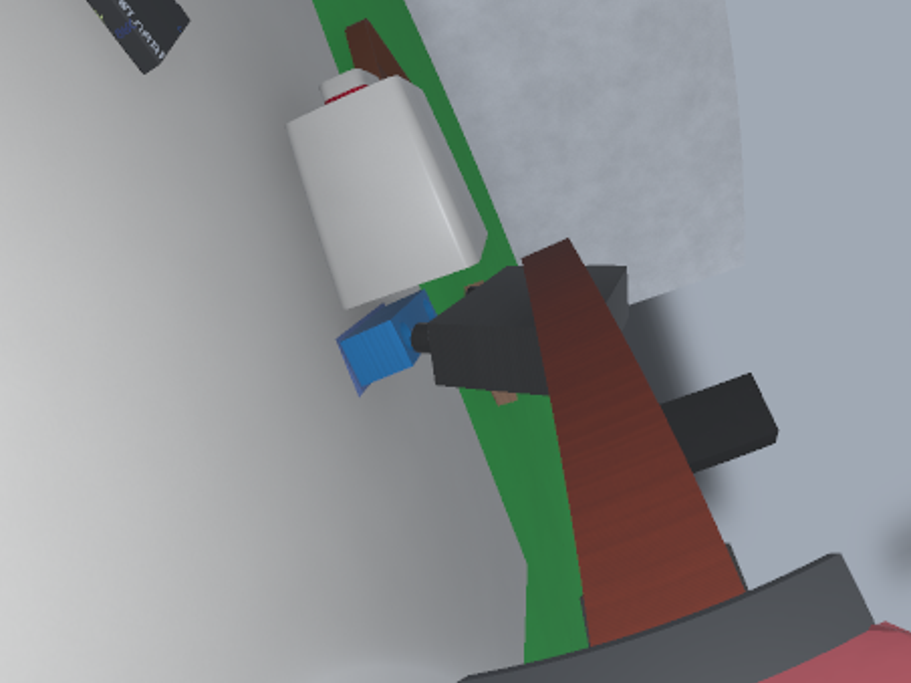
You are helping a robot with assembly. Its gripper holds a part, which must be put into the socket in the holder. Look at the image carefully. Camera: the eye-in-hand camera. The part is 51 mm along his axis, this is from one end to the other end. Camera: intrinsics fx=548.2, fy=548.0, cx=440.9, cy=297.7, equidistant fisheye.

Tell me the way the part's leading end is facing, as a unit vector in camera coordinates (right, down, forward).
[-0.88, -0.02, 0.47]
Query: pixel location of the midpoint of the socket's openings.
(419, 322)
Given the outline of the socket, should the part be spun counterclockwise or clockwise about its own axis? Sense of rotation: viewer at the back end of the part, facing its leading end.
clockwise
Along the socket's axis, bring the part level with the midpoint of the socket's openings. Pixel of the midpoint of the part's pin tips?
(415, 329)
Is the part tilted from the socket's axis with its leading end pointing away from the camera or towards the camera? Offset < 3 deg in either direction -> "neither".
away
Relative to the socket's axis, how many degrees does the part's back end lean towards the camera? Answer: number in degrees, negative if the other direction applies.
17
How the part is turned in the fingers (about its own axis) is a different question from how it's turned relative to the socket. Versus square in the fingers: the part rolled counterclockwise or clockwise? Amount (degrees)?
22 deg clockwise
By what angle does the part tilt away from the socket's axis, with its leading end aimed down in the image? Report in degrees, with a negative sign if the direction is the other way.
-22
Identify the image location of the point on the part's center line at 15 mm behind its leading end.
(490, 318)
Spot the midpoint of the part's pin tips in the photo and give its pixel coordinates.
(445, 316)
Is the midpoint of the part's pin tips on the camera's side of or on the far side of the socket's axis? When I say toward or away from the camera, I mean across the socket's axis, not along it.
camera's side
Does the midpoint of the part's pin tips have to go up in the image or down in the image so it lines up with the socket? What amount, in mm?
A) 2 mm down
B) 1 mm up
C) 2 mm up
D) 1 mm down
C
